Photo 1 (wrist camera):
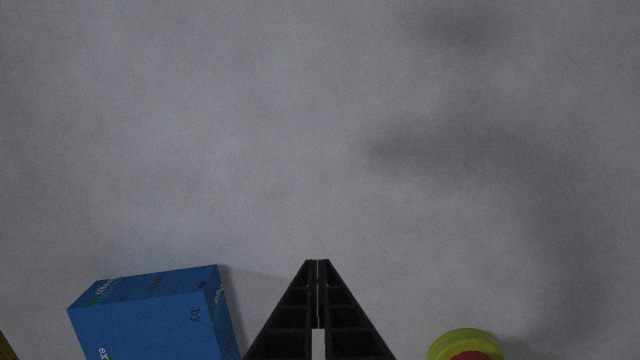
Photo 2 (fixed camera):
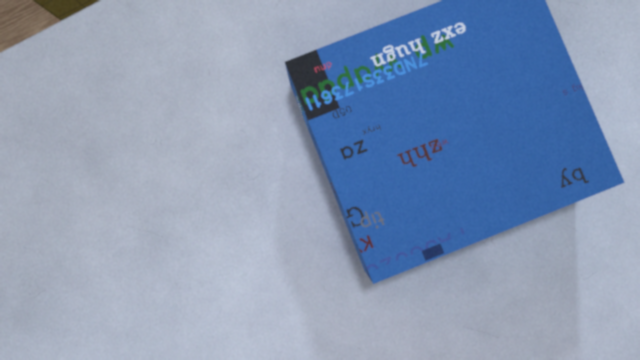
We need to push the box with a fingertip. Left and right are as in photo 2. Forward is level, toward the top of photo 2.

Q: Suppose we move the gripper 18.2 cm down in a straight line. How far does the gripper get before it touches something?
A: All the way
